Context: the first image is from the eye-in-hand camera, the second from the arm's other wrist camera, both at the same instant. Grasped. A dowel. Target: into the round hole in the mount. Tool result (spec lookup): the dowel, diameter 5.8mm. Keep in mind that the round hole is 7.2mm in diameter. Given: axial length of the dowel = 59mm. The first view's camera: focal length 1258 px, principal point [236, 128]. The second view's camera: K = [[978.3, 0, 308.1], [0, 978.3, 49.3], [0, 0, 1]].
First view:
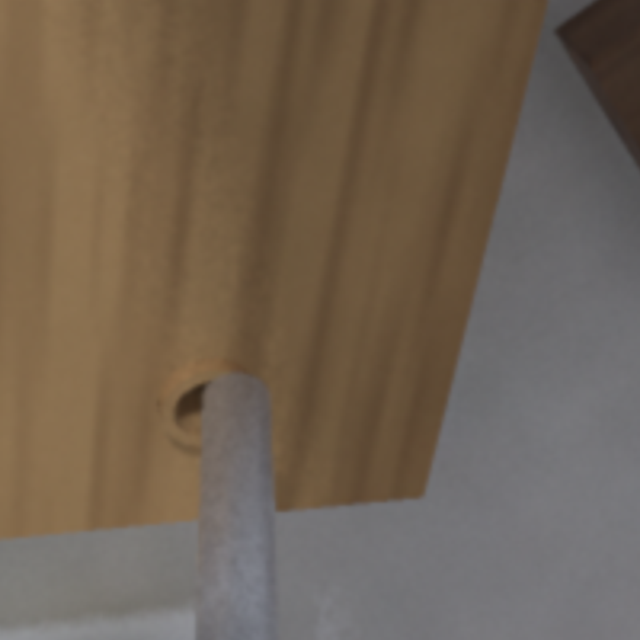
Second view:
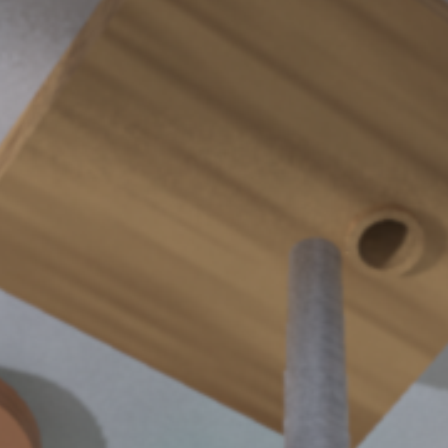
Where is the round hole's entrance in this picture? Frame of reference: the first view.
[209, 409]
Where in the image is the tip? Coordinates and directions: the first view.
[236, 393]
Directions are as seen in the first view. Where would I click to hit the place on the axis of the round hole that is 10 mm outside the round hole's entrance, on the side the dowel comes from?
[232, 484]
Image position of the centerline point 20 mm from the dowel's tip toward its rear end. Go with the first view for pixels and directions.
[236, 586]
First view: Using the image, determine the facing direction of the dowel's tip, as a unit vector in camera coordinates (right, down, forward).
[0.00, -0.51, 0.86]
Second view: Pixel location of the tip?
[315, 253]
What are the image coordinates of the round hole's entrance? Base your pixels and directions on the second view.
[386, 244]
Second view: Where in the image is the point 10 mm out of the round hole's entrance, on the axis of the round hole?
[402, 291]
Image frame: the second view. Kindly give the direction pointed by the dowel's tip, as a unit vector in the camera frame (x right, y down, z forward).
[0.00, -0.51, 0.86]
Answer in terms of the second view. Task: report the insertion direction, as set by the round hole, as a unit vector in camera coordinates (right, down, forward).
[-0.12, -0.34, 0.93]
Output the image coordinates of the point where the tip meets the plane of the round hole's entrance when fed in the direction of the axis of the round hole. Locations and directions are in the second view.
[303, 204]
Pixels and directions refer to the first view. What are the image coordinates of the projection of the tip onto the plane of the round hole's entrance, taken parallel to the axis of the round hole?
[210, 312]
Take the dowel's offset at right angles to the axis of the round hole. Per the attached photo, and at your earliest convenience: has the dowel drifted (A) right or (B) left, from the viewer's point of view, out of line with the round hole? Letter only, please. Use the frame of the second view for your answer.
B
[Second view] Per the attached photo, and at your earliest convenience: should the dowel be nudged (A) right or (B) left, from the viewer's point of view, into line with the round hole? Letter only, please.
A
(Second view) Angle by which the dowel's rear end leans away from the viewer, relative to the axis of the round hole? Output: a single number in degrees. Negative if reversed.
8.9
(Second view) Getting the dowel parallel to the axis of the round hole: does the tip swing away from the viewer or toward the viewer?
Away
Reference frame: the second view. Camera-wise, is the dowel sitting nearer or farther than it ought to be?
nearer
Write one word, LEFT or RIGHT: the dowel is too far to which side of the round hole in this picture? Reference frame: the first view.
RIGHT
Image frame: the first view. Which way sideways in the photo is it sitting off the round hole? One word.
right
